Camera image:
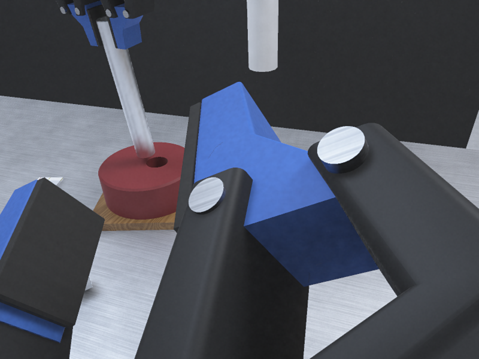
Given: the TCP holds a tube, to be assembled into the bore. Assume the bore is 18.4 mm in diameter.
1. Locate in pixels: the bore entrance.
(157, 162)
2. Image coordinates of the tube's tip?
(146, 152)
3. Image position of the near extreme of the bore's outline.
(158, 167)
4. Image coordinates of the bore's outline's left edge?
(146, 163)
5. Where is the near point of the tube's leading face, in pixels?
(146, 157)
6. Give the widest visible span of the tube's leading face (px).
19
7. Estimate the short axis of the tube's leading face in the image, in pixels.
9
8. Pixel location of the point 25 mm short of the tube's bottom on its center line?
(138, 127)
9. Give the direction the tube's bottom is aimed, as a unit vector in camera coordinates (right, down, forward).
[0.09, 0.80, 0.60]
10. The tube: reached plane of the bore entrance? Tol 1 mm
No
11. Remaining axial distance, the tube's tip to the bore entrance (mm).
7.6 mm
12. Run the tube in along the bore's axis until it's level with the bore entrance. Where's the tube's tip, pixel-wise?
(147, 160)
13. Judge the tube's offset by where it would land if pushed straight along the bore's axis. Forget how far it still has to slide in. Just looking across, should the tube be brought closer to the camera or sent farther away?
closer
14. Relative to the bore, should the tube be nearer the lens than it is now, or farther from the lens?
Nearer
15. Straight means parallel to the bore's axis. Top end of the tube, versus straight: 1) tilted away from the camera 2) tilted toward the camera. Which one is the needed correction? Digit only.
1
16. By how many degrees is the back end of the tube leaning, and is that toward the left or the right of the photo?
4°, toward the left.
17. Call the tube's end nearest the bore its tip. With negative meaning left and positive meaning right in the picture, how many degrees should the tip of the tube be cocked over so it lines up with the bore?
-4°
